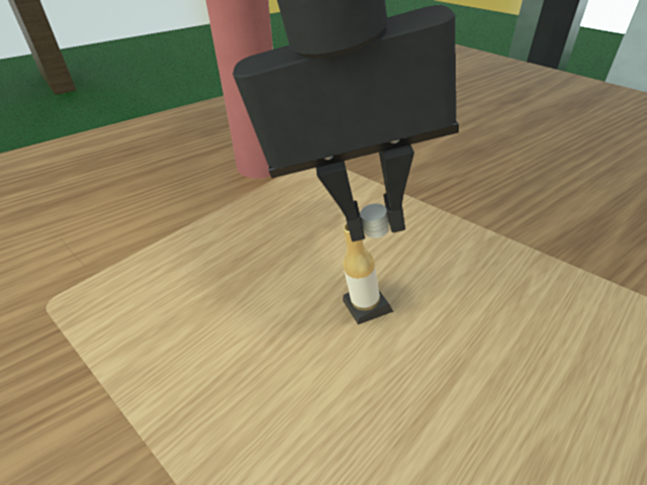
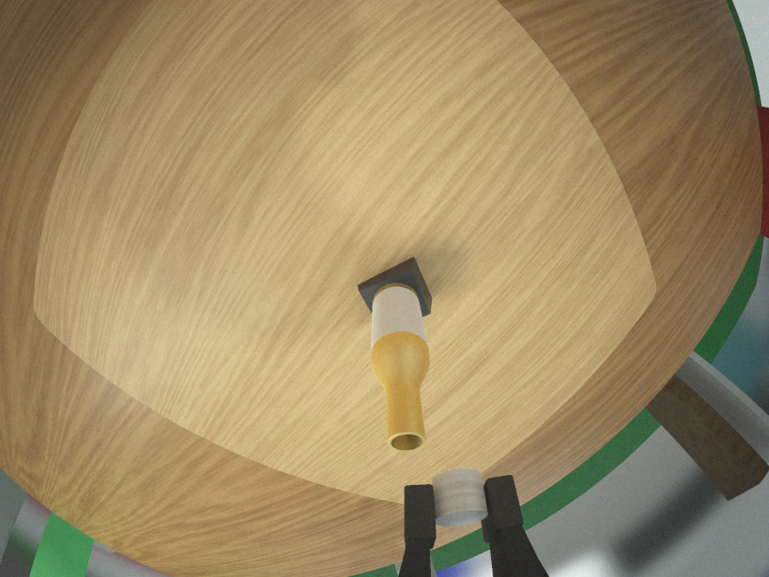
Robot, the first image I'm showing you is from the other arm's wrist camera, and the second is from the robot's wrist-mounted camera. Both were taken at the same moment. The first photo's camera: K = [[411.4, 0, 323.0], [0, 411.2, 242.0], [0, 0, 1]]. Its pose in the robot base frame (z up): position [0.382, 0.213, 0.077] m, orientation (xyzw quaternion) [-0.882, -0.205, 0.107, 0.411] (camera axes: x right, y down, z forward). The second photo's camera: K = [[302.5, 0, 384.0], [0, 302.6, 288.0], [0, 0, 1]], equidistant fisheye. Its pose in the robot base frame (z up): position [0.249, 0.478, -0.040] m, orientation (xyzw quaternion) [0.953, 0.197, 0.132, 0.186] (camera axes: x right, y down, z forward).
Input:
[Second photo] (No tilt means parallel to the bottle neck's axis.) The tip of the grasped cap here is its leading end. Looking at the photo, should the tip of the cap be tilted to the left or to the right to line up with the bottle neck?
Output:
To the left.
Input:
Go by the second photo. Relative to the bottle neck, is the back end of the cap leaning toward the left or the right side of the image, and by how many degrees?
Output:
Toward the left side, 3 degrees
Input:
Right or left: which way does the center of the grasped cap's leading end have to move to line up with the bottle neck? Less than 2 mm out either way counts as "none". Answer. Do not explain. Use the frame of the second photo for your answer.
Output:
Left
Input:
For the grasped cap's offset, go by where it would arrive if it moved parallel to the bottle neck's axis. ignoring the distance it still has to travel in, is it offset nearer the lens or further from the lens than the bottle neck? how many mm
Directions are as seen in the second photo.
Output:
further from the lens, 17 mm
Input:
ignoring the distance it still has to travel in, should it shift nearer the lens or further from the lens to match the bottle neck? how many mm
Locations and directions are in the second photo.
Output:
nearer the lens, 17 mm
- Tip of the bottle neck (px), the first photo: (351, 226)
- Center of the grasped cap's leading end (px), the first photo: (376, 229)
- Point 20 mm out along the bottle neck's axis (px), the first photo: (347, 203)
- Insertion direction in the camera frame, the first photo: [0.19, 0.71, 0.68]
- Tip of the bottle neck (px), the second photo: (406, 442)
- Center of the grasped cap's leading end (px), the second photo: (456, 478)
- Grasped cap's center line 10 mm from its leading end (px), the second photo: (459, 505)
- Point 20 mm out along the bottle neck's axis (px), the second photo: (411, 503)
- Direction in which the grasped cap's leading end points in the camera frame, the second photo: [0.03, -0.48, 0.87]
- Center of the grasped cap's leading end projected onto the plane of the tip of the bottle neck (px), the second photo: (453, 460)
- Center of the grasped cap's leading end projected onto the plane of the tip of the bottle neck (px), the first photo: (377, 237)
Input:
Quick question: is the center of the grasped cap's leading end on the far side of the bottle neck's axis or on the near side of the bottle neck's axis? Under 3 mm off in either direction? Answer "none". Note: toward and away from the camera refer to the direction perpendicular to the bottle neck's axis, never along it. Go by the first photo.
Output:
Near side
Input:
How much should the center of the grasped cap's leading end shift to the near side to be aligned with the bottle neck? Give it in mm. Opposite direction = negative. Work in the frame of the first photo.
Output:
-15
